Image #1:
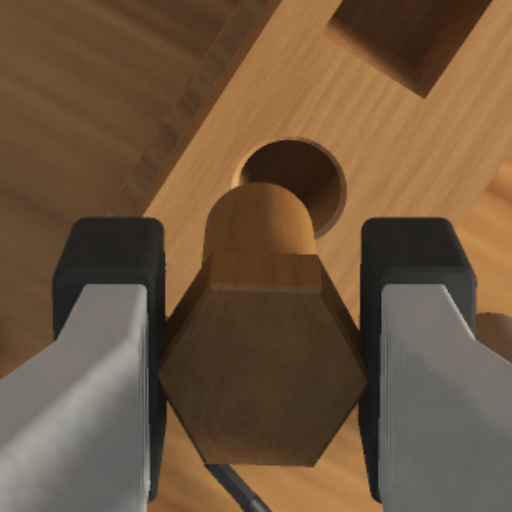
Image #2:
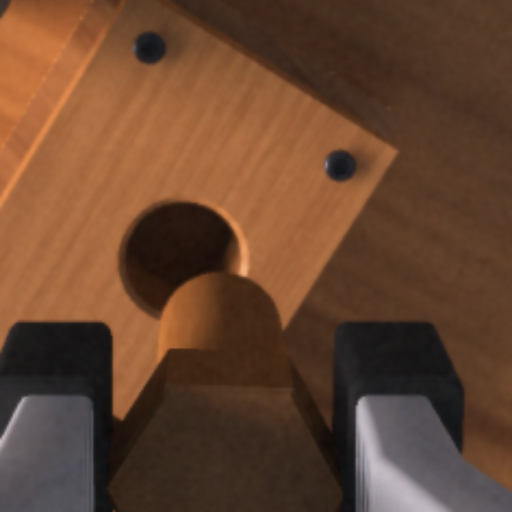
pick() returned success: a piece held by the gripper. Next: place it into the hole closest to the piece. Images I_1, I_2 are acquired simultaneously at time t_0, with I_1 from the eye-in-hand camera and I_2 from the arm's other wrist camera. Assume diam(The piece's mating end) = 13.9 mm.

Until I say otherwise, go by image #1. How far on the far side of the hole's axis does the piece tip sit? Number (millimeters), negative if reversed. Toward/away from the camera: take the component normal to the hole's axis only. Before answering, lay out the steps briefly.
Image #1: tip at (258, 234), hole at (289, 191)
Image #2: tip at (220, 331), hole at (183, 260)
Let g be the gap along the axis, d the offset away from image #1's camera, and s the offset to the right in image #1
s ≈ -3.6 mm
In image #1 it looks 5.8 mm out along the axis: 0.33 g + 0.94 d + 0.03 s = 5.8
In image #2 it looks 8.5 mm out along the axis: 0.24 g - 0.95 d - 0.23 s = 8.5
Solving: g = 23.8 mm, d = -2.1 mm
So: -2.1
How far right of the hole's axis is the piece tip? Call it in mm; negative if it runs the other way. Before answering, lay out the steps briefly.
Tip at (258, 234), hole at (289, 191)
Gap along the axis ≈ 24.1 mm
Pushed straight in, it lands at (266, 175)
Its miss has a component of 24.4 px left
Scale that way ≈ 6.85 px/mm
Offset = 24.4 / 6.85 = 3.6 mm
So: -3.6
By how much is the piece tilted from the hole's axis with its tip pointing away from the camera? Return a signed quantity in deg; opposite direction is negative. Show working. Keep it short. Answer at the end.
If it were straight, the piece would be seen about 21° from end-on
It's seen about 19° from end-on
Its rear end leans 21 - 19 = 2° closer to the camera, so its tip points farther from the camera
So: 2
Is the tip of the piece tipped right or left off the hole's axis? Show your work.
Tip at (258, 234)
30 mm back along its center line: (261, 324)
If it were straight, that would be at (246, 334)
The difference has a component of 13.6 px right
At about 9.36 px/mm, that's 13.6 / 9.36 = 1.5 mm
Its rear end leans asin(1.5 / 30) = 3° that way, so its tip points left
So: Left
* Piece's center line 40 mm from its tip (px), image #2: (225, 475)
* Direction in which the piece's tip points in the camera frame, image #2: [0.00, -0.19, 0.98]
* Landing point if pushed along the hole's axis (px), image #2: (209, 278)
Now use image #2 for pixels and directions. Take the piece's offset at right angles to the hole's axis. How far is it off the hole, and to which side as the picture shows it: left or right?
3.4 mm to the right
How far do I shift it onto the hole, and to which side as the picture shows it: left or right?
3.4 mm to the left
